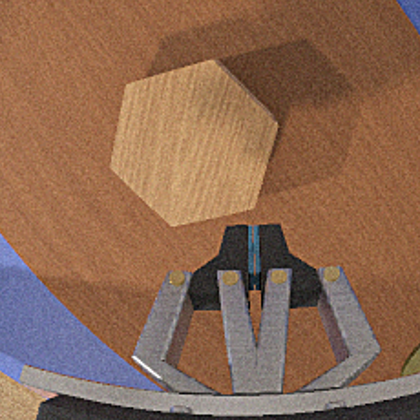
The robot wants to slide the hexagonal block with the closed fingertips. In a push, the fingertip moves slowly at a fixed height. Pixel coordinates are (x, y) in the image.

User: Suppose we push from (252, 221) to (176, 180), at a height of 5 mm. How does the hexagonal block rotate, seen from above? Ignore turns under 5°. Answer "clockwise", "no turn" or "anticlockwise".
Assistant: clockwise
